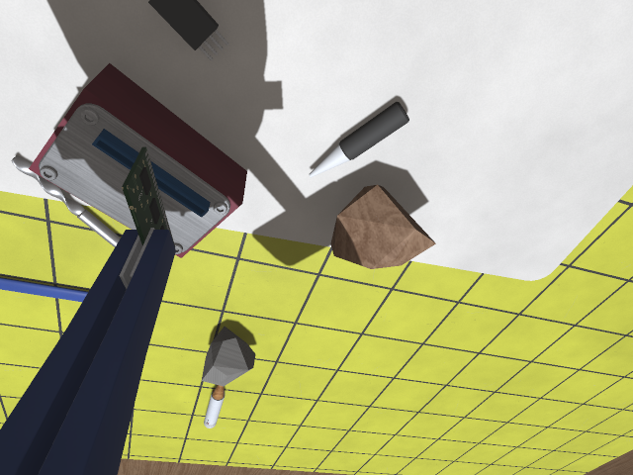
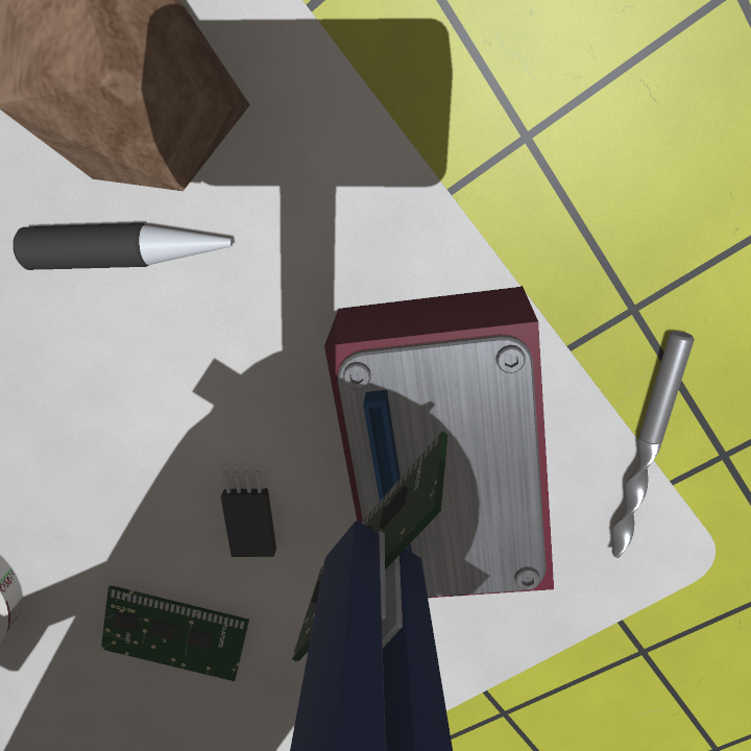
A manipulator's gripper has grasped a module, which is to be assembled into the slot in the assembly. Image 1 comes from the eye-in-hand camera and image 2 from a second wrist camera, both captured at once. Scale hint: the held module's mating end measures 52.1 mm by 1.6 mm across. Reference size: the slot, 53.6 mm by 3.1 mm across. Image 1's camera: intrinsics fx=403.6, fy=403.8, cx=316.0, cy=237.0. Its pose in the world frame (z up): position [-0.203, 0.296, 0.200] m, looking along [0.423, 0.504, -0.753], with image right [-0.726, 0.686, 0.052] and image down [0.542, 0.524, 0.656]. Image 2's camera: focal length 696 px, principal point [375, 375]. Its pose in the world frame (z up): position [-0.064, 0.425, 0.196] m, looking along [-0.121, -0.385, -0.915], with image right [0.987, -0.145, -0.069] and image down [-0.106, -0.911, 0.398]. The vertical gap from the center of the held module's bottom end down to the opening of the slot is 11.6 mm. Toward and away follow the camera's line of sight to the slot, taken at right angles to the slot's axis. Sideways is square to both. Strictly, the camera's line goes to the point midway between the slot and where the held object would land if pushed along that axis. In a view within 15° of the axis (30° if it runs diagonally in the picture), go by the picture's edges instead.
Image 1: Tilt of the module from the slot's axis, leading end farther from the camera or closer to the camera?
farther

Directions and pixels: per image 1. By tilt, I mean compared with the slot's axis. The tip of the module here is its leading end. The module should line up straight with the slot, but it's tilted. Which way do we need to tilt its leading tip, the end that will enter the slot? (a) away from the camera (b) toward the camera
b

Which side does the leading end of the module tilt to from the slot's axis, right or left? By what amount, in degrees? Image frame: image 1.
left, 1.3°

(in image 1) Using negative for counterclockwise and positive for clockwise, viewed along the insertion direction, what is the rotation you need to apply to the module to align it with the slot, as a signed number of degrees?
-43.3°

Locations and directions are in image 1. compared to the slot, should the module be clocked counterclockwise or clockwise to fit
counterclockwise

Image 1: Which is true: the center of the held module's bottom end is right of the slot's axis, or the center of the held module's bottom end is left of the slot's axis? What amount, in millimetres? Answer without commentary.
right, 5.8 mm

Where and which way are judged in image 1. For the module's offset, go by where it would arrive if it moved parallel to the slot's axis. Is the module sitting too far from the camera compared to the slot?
Yes

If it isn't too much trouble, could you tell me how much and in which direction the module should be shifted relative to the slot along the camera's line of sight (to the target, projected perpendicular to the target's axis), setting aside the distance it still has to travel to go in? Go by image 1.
0.7 mm toward the camera

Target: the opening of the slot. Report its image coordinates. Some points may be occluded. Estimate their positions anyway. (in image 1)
[154, 180]

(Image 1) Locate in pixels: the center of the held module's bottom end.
[160, 201]

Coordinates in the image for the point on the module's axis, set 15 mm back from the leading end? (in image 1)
[153, 221]

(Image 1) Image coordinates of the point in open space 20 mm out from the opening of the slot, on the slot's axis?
[142, 206]

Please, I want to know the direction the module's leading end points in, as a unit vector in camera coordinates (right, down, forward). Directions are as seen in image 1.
[-0.11, -0.62, 0.78]

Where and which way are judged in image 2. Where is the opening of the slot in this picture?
[389, 498]

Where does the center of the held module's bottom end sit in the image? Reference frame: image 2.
[380, 505]

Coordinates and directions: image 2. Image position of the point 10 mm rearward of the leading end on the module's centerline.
[374, 529]

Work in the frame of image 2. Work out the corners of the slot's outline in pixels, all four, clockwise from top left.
[368, 407], [381, 406], [408, 579], [397, 580]

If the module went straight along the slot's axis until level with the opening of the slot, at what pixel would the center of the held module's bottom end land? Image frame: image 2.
[383, 479]

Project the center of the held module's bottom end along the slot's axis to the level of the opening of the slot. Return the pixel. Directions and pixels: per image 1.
[166, 186]

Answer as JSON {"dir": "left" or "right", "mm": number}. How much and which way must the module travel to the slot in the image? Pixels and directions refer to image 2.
{"dir": "right", "mm": 2.1}

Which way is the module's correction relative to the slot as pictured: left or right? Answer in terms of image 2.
Right

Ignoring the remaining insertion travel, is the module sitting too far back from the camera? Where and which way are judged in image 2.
No.
